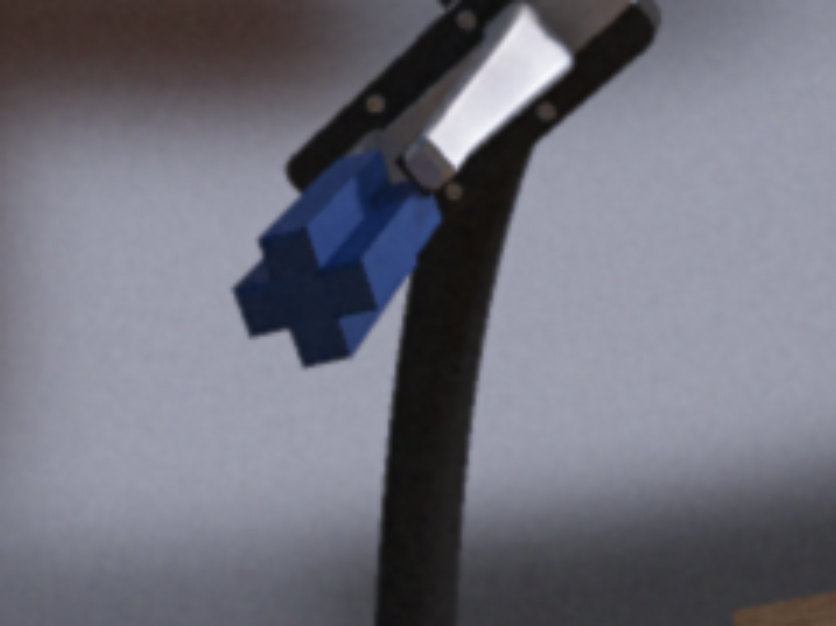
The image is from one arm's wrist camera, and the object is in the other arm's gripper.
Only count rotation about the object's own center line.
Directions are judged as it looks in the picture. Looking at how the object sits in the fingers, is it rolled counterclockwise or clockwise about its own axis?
Clockwise
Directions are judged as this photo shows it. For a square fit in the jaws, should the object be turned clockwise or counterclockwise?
Counterclockwise
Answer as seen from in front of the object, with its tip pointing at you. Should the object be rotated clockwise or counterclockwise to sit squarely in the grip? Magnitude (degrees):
Counterclockwise, 25.7 degrees
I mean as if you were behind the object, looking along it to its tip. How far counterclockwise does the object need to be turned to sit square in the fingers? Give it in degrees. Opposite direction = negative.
-25.7
